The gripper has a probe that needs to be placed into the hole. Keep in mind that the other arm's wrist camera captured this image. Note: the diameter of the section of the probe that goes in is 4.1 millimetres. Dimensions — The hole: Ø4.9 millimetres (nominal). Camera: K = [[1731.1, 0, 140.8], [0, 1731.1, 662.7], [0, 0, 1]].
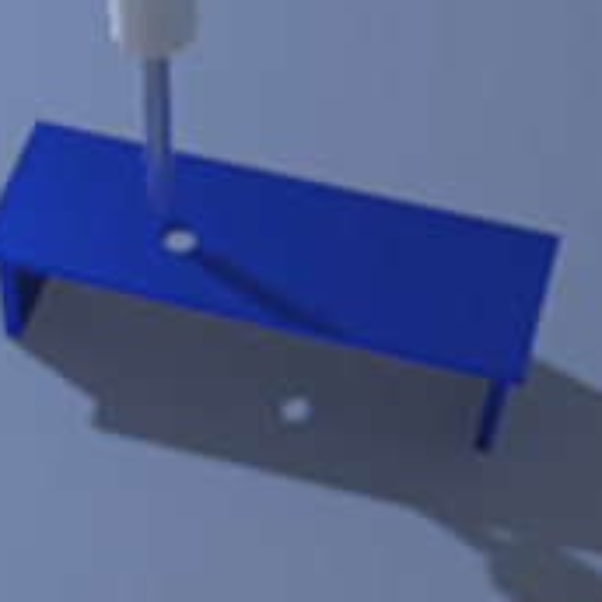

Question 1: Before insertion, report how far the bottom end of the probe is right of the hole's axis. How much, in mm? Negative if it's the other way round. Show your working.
Bottom at (161, 218), hole at (180, 234)
Gap along the axis ≈ 3.3 mm
Pushed straight in, it lands at (161, 233)
Its miss has a component of 18.7 px left
Scale that way ≈ 6.14 px/mm
Offset = 18.7 / 6.14 = 3.0 mm
Final answer: -3.0

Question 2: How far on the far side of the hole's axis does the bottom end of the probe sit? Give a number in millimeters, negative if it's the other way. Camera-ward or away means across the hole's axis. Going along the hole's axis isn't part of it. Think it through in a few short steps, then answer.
Bottom at (161, 218), hole at (180, 234)
Gap along the axis ≈ 3.3 mm
Pushed straight in, it lands at (161, 233)
Its miss has a component of 1.1 px away from the camera
Scale that way ≈ 4.59 px/mm
Offset = 1.1 / 4.59 = 0.2 mm
Final answer: 0.2

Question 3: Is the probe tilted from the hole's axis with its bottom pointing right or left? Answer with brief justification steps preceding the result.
Bottom at (161, 218)
30 mm back along its center line: (156, 68)
If it were straight, that would be at (162, 71)
The difference has a component of 6.1 px left
At about 6.84 px/mm, that's 6.1 / 6.84 = 0.9 mm
Its tail end leans asin(0.9 / 30) = 2° that way, so its bottom points right
Final answer: right
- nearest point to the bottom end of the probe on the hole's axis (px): (180, 219)
